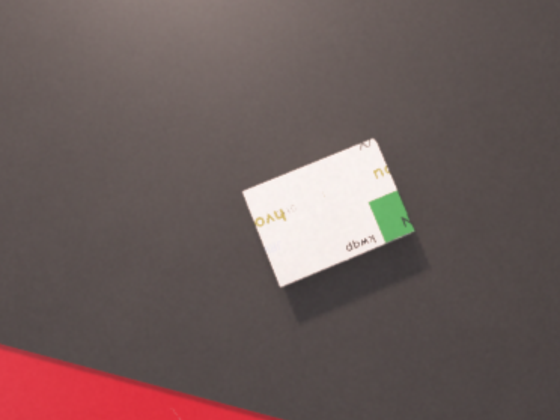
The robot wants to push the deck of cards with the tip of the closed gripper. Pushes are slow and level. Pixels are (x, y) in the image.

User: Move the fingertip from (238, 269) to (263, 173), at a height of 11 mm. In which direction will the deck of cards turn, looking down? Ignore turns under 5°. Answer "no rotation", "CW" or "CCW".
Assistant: CW
